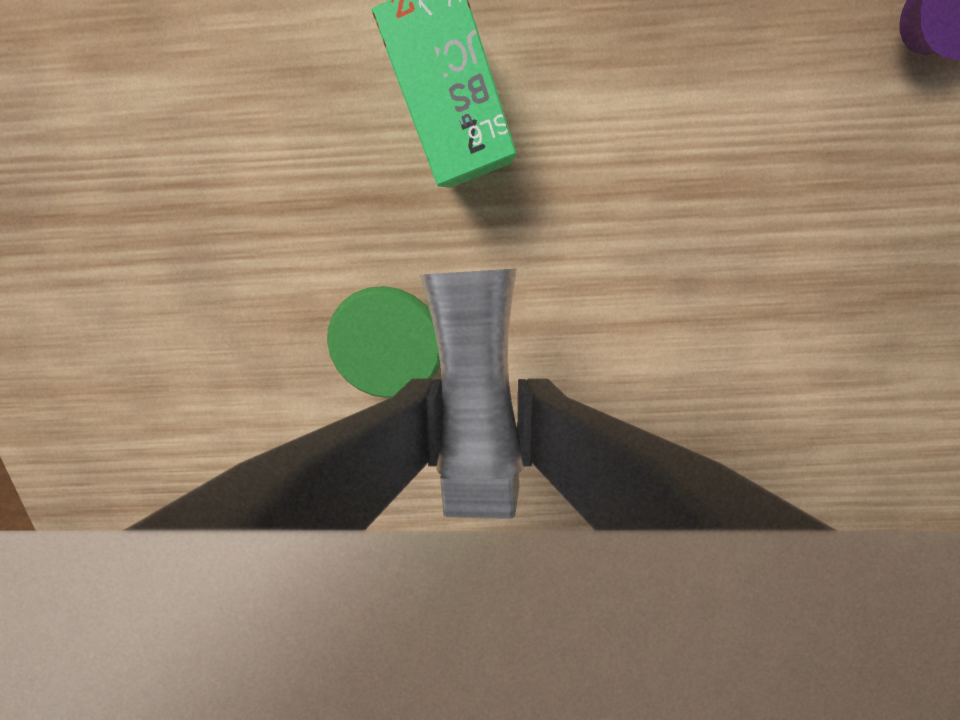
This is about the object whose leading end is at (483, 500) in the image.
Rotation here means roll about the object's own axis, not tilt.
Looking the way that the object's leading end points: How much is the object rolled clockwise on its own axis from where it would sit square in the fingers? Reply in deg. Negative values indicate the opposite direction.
9
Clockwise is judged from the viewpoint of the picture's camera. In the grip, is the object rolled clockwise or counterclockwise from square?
clockwise
